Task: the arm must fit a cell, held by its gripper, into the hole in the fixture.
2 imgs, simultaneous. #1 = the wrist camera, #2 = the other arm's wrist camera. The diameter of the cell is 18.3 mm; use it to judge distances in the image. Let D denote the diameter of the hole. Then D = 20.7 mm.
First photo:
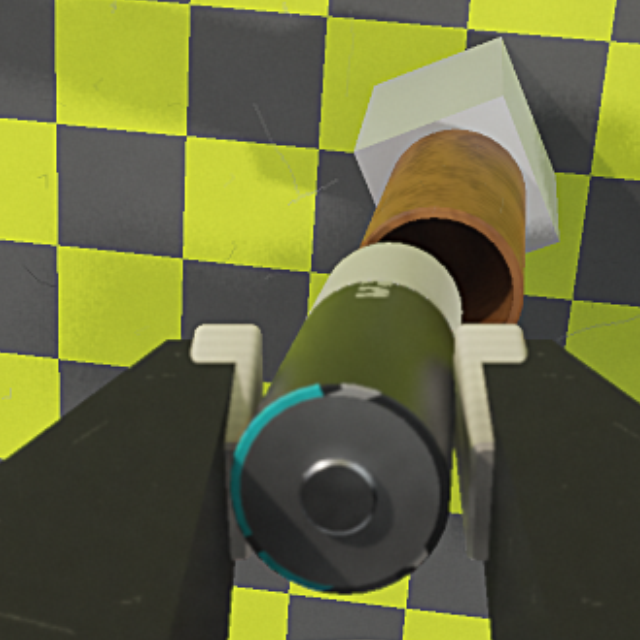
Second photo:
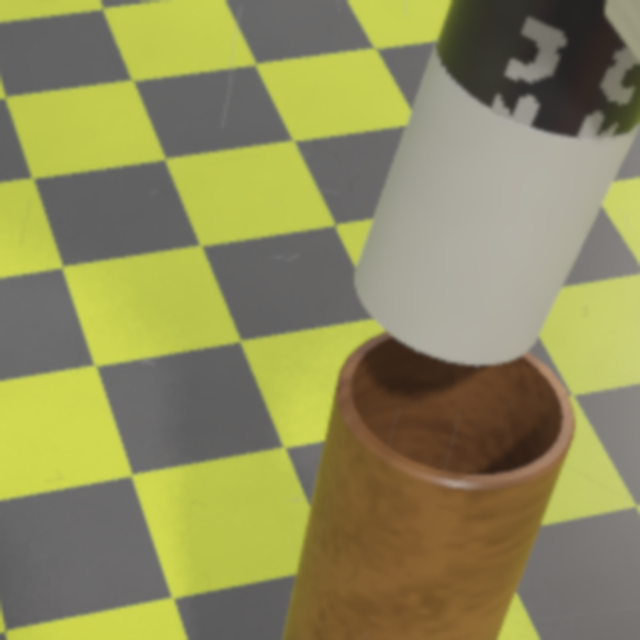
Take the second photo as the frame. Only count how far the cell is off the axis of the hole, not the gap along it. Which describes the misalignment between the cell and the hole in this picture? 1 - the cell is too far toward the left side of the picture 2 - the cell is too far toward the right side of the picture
1

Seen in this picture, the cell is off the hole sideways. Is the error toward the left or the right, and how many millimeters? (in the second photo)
Toward the left, 3 mm

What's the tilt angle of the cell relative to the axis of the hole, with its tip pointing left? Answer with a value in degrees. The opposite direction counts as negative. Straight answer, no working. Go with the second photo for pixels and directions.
6.6

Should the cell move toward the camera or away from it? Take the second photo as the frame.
toward

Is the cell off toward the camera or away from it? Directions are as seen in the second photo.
away

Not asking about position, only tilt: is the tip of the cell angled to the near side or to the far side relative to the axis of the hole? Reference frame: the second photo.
Near side

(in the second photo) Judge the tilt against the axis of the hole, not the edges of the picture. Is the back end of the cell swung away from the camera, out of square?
Yes

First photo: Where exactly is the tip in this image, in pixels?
[390, 311]

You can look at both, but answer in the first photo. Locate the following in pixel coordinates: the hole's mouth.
[435, 291]

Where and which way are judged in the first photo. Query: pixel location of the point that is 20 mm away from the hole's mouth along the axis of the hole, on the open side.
[423, 345]

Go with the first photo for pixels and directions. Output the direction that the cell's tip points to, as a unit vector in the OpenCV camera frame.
[0.12, -0.17, 0.98]

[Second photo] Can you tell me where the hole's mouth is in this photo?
[457, 399]

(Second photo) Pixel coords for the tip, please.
[446, 302]

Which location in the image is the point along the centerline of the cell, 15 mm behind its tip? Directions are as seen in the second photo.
[503, 165]

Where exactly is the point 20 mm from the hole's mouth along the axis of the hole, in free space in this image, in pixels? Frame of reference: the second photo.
[508, 224]

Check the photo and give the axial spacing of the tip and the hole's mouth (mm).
8 mm

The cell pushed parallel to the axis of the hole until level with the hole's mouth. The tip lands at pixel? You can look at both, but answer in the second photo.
[429, 364]

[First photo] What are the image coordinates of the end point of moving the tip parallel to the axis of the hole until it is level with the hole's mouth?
[396, 292]
